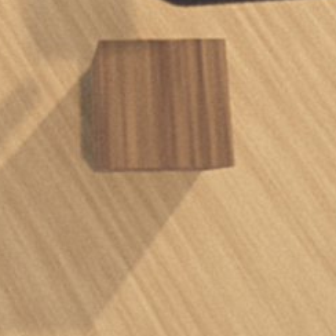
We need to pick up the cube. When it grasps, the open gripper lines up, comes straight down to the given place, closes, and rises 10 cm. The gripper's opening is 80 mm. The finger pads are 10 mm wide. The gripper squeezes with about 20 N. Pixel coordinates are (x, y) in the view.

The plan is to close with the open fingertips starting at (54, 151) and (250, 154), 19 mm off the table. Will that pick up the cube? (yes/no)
yes
